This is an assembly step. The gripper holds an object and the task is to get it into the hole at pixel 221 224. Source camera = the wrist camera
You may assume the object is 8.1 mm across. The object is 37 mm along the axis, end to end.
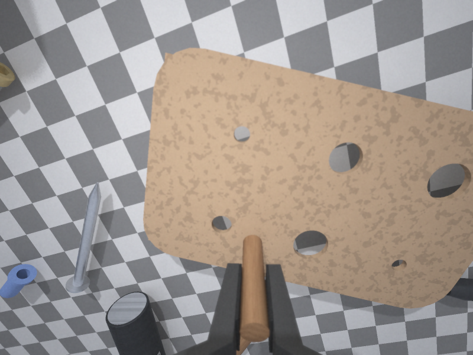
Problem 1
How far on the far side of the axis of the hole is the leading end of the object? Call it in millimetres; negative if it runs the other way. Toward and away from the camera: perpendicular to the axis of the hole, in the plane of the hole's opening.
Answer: 6.7
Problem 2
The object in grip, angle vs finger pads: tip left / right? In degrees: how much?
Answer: left, 1.0°
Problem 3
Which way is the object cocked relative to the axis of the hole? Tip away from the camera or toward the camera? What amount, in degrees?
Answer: toward, 2.8°
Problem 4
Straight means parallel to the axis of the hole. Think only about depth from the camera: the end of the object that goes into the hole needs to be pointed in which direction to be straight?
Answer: Away from the camera
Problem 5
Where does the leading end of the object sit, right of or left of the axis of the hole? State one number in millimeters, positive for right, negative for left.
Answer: 13.9
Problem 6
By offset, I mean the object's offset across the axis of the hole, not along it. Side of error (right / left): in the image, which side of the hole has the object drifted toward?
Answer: Right
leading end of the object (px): [252, 242]
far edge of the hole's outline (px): [220, 233]
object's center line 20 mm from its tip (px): [253, 281]
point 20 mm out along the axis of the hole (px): [213, 256]
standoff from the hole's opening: 0.4 mm
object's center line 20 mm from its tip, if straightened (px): [252, 278]
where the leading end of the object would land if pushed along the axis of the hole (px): [252, 242]
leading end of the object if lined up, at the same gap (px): [221, 225]
